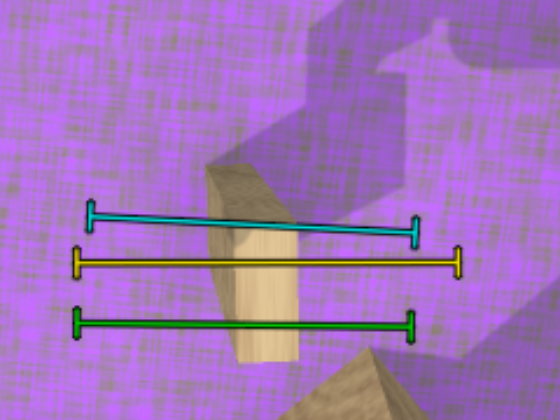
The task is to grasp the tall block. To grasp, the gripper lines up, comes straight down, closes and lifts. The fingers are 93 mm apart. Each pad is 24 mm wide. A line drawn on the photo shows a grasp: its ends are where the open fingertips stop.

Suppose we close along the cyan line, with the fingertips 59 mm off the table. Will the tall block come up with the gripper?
Yes.
